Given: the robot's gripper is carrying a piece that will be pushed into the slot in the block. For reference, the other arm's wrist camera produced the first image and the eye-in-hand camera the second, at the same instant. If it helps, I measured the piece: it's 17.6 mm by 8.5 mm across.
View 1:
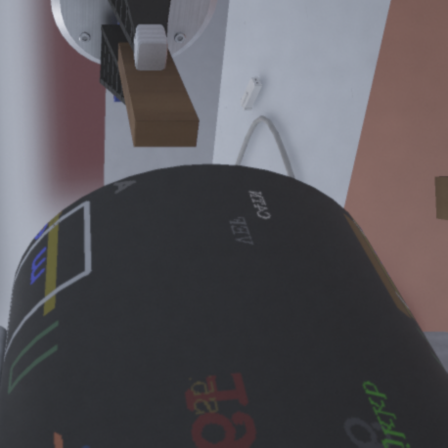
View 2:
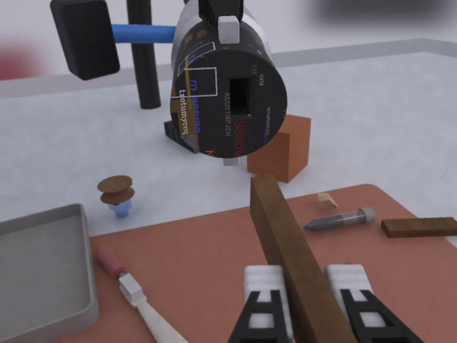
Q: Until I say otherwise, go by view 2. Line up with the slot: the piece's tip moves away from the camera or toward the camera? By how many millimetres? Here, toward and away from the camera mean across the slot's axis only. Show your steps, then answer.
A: View 2: tip at (260, 193), slot at (240, 98)
View 1: tip at (166, 134), slot at (151, 325)
Let g be the gap along the axis, d the offset away from view 2's camera, and s the offset to the right in view 2
s ≈ -2.6 mm
In view 2 it looks 36.6 mm out along the axis: 0.41 g + 0.91 d + 0.02 s = 36.6
In view 1 it looks 50.1 mm out along the axis: 0.78 g - 0.25 d - 0.57 s = 50.1
Solving: g = 65.7 mm, d = 10.7 mm
Final answer: Toward, 10.7 mm

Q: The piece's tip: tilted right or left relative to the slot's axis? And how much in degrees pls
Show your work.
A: Tip at (260, 193)
50 mm back along its center line: (309, 310)
If it were straight, that would be at (291, 313)
The difference has a component of 18.2 px right
At about 3.78 px/mm, that's 18.2 / 3.78 = 4.8 mm
Its rear end leans asin(4.8 / 50) = 6° that way, so its tip points left
Final answer: Left, 6°
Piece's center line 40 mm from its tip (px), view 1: (149, 80)
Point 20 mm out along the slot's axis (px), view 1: (141, 249)
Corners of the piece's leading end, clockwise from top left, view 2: (250, 176), (272, 173), (270, 209), (249, 212)
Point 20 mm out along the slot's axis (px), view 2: (245, 115)
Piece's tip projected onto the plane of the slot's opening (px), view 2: (240, 117)
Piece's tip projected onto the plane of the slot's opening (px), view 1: (210, 326)
